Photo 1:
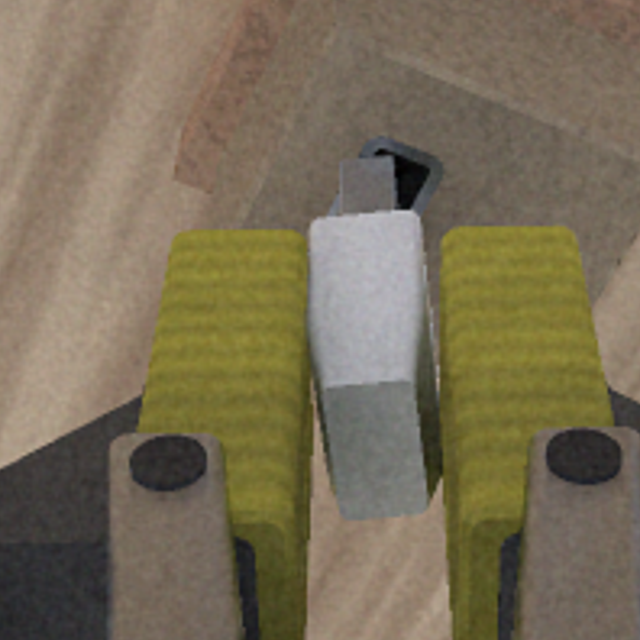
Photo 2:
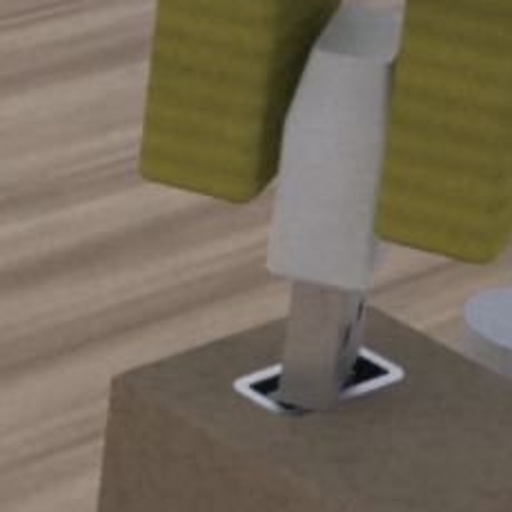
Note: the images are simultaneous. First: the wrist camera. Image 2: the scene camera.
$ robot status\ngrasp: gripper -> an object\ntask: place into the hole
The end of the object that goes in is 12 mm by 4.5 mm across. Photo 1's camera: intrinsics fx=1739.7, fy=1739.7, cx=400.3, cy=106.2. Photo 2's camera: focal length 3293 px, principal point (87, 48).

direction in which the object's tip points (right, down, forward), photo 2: [-0.10, 0.92, 0.37]
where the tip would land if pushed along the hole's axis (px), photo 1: (373, 216)
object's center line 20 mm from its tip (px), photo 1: (375, 356)
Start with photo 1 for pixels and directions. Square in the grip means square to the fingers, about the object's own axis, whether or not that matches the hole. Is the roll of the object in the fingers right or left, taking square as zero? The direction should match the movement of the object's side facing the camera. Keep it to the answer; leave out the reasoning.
left
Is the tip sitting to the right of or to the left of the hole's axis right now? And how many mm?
0.0 mm
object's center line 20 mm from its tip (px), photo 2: (348, 159)
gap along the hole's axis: 0.1 mm
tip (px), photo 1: (373, 217)
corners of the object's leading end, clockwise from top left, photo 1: (339, 159), (392, 153), (406, 273), (355, 278)
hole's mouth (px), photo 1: (374, 215)
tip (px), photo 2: (318, 378)
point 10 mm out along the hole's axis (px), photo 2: (334, 271)
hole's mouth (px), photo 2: (319, 379)
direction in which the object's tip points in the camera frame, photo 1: [-0.02, -0.47, 0.88]
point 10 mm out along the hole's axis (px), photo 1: (374, 280)
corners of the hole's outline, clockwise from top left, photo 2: (244, 386), (348, 349), (392, 373), (288, 411)
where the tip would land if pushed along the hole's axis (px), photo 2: (318, 379)
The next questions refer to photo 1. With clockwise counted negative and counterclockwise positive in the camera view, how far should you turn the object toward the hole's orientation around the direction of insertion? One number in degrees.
-31°
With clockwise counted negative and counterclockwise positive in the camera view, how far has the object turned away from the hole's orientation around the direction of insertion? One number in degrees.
+31°
